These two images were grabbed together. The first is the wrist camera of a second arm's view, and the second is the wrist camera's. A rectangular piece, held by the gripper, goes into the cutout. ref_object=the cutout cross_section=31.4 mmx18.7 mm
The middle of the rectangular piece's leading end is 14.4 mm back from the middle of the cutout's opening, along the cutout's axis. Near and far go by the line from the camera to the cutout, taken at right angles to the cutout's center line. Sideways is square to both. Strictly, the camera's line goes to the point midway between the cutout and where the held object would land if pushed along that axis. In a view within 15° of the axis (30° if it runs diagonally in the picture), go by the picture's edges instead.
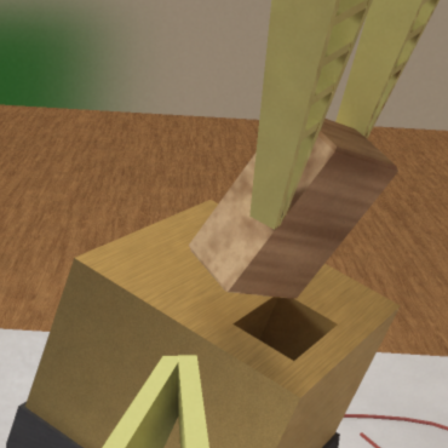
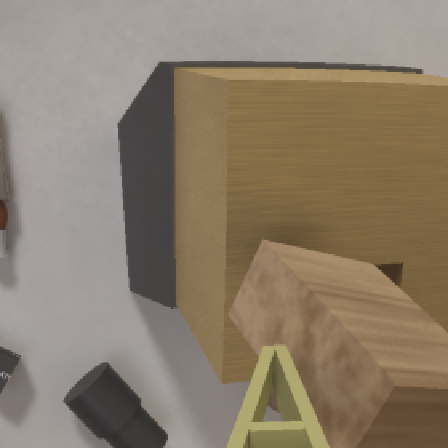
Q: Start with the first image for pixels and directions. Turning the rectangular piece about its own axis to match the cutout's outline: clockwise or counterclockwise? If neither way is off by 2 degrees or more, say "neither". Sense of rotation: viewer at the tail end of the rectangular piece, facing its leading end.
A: Counterclockwise
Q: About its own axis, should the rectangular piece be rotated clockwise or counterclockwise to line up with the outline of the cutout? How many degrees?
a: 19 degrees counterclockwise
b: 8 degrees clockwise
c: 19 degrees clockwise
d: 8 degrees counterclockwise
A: a
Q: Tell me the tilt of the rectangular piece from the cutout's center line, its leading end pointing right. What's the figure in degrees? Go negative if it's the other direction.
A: -13
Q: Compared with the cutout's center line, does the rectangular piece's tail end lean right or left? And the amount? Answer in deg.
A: Right, 13 degrees
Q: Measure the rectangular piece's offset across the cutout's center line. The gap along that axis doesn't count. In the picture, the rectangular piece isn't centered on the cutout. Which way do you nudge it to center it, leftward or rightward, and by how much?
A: Rightward, 15.8 mm
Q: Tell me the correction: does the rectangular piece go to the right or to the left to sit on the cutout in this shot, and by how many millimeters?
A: To the right, 15.8 millimeters
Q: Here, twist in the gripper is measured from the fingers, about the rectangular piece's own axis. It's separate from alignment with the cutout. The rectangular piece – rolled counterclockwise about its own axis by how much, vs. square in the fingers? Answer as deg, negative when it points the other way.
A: -22
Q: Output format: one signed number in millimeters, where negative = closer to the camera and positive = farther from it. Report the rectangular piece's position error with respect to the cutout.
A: -13.7
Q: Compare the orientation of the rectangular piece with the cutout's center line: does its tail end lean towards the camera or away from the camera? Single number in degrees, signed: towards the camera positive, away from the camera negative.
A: -5
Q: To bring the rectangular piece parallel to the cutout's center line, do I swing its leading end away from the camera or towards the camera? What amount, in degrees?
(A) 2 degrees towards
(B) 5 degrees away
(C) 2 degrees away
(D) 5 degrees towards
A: B
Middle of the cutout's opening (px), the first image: (287, 324)
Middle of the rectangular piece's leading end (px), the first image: (241, 275)
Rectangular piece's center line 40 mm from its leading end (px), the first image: (337, 149)
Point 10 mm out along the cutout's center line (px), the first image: (301, 293)
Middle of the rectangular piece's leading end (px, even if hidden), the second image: (301, 286)
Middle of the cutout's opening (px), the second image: (342, 304)
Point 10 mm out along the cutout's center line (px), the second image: (361, 321)
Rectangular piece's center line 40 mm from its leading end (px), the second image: (415, 411)
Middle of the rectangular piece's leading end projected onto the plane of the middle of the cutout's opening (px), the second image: (277, 263)
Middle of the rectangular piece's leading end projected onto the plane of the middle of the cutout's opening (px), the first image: (222, 321)
